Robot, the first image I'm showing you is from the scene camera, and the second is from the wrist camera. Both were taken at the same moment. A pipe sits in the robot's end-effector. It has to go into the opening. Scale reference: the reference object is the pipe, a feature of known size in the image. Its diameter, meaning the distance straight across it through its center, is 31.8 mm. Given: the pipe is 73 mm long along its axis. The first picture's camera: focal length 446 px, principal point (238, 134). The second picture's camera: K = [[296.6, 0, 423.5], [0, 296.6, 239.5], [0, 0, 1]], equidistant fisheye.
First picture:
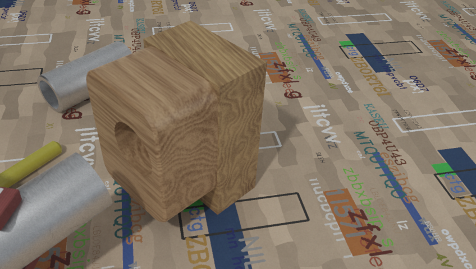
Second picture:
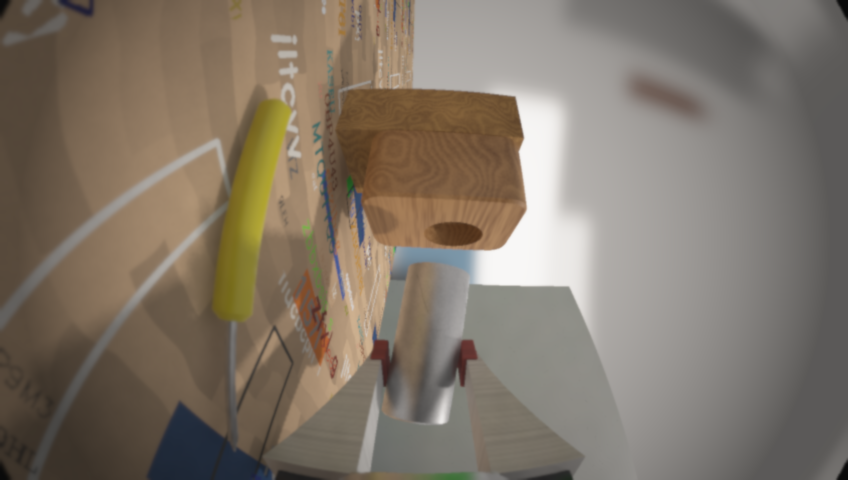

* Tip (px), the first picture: (93, 179)
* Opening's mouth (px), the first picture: (132, 150)
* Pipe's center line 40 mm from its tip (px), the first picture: (17, 228)
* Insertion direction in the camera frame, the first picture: [0.71, -0.44, 0.55]
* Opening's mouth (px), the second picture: (453, 235)
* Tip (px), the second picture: (439, 273)
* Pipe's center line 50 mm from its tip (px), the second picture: (422, 371)
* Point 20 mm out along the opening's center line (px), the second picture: (452, 270)
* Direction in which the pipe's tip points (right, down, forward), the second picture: [0.17, -0.91, 0.39]
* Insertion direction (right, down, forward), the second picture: [0.05, -0.92, 0.39]
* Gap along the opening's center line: 23 mm
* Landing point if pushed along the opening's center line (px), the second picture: (440, 232)
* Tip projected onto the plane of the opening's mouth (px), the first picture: (131, 157)

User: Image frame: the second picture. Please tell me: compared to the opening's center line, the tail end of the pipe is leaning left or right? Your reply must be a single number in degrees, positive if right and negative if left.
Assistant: -7

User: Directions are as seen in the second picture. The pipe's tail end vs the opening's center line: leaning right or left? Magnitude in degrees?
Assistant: Left, 7°

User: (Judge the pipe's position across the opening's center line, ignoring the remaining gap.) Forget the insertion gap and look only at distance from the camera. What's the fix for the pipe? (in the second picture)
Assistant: Move it away from the camera.

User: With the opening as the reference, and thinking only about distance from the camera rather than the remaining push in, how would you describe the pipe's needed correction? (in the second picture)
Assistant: Further from the camera
